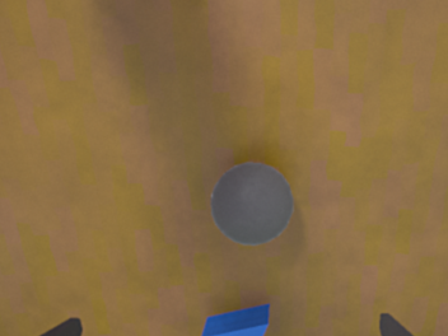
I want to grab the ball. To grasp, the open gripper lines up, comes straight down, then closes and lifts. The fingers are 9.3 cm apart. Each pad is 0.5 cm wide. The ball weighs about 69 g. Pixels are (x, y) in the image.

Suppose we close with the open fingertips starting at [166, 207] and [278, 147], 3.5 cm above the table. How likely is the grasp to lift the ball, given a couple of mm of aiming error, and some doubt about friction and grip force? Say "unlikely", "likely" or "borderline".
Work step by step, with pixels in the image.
Way in: clear.
The fingers overlap it by 0.8 cm from their tips.
They only catch its edge, so the first finger pushes it aside.
Answer: unlikely
